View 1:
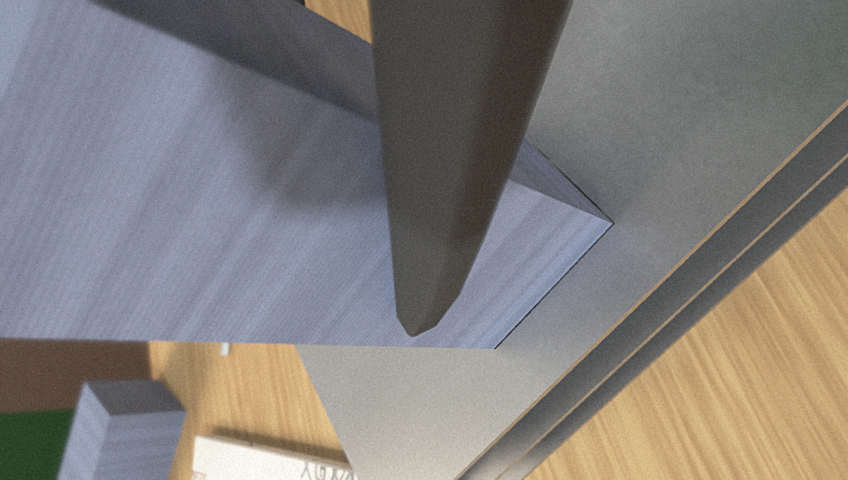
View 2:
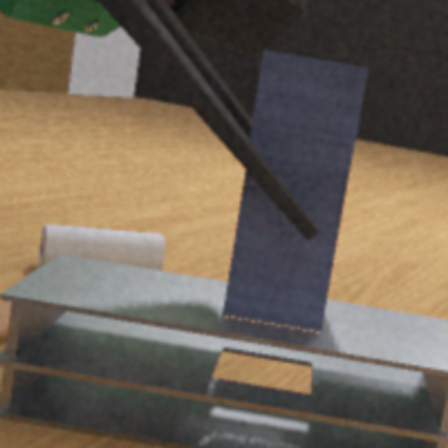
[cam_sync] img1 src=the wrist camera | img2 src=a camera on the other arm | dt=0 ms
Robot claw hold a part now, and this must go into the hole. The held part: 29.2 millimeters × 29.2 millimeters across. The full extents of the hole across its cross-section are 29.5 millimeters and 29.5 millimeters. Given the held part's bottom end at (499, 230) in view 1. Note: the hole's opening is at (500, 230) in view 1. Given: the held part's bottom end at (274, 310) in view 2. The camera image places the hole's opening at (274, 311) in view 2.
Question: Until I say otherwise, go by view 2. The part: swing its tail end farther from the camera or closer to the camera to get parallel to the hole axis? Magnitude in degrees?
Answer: 0 deg

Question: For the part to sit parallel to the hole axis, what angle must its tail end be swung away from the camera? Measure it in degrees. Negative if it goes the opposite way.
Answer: 0

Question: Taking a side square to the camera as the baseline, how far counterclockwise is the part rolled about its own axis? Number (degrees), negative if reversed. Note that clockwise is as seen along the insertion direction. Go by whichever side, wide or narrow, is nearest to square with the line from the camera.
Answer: -1
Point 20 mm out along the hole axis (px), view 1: (427, 209)
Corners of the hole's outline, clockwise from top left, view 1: (506, 117), (615, 223), (494, 350), (412, 235)
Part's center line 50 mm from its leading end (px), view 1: (253, 157)
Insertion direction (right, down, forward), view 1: [0.65, 0.15, 0.75]
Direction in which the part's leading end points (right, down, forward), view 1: [0.65, 0.15, 0.74]
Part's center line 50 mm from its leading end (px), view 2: (301, 149)
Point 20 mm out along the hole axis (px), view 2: (285, 247)
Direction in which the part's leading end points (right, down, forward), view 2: [-0.17, 0.97, 0.17]
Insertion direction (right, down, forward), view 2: [-0.17, 0.97, 0.17]
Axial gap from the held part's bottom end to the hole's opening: 0.2 mm
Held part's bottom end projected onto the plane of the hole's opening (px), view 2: (274, 311)
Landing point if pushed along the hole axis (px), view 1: (500, 230)
